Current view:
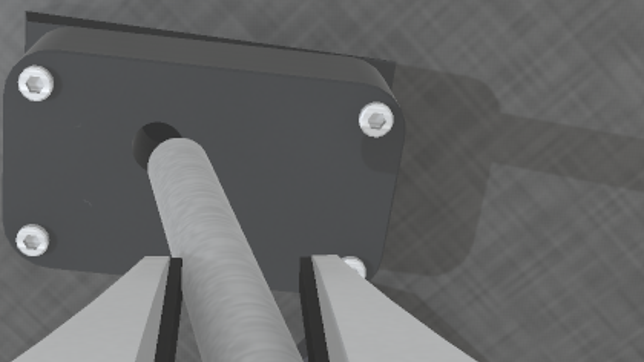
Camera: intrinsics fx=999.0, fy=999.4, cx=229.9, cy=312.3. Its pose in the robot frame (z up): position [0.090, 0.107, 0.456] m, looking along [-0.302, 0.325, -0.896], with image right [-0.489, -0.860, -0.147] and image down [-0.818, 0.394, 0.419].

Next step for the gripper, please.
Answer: Tilt the gripped peg's back end 10.0° left, pivoting on its tip. Shift the gripped peg 4 mm left and 7 mm away from the camera. Then guide it straight in.
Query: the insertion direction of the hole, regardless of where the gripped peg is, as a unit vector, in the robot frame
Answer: [0.08, 0.11, -0.99]
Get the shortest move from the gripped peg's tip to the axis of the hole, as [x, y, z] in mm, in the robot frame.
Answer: [-2.4, 7.1, 0.6]
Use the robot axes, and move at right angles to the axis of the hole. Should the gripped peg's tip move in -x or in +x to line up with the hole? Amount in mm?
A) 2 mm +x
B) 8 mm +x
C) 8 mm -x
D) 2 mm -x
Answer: D
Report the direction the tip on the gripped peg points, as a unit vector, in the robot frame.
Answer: [0.19, 0.25, -0.95]
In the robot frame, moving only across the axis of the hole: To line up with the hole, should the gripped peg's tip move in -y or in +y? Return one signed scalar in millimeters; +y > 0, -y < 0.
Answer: 7
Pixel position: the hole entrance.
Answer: x=158, y=148
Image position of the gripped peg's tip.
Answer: x=178, y=167
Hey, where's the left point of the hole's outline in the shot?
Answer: x=132, y=142
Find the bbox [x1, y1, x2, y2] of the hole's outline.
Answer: [131, 122, 184, 173]
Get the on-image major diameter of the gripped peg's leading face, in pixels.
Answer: 62
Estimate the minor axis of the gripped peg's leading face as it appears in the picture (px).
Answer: 58
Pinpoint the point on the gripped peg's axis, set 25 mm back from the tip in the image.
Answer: x=204, y=236
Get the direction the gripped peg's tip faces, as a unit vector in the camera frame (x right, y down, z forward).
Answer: [-0.17, -0.45, 0.88]
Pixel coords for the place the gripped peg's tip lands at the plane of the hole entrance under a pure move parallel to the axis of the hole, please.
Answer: x=187, y=114
